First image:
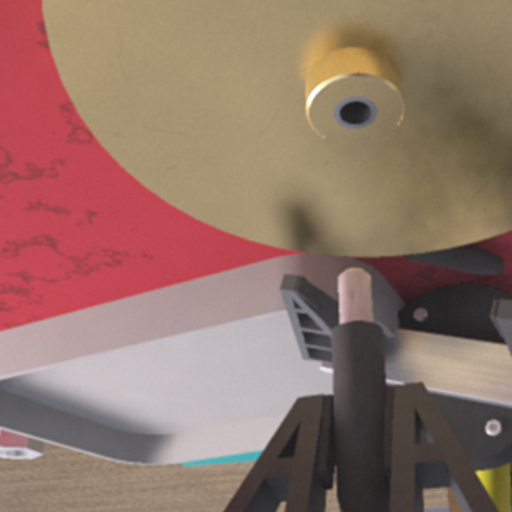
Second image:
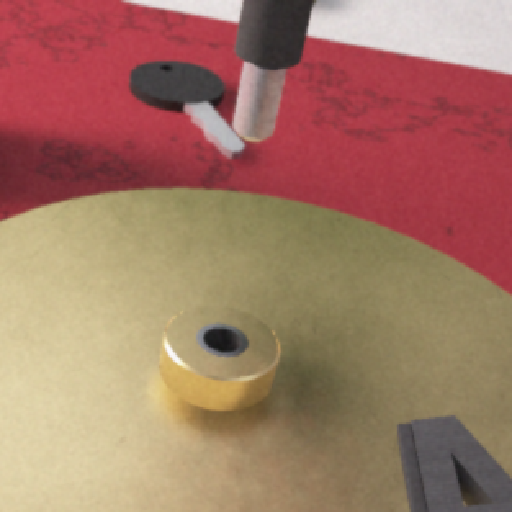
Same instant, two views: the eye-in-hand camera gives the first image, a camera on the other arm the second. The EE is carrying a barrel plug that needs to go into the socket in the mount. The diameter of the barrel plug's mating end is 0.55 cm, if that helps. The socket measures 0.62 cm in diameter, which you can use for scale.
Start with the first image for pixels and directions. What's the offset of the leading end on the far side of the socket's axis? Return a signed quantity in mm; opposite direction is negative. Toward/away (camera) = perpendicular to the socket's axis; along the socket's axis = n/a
+0.2

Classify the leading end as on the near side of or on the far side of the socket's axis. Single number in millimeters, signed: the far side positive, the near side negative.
+0.2

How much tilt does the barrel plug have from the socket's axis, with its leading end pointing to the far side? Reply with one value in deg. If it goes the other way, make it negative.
0
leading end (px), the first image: (354, 273)
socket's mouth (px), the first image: (355, 112)
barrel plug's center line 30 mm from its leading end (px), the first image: (362, 444)
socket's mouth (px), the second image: (222, 340)
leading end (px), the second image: (251, 134)
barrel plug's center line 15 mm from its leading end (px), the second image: (273, 22)
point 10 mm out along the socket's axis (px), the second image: (232, 289)
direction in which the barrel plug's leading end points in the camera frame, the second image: [-0.10, 0.73, 0.68]
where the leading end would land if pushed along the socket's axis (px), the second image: (212, 337)
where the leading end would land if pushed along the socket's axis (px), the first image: (347, 114)

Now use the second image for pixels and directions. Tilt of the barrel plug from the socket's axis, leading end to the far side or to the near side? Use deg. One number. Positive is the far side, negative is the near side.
0
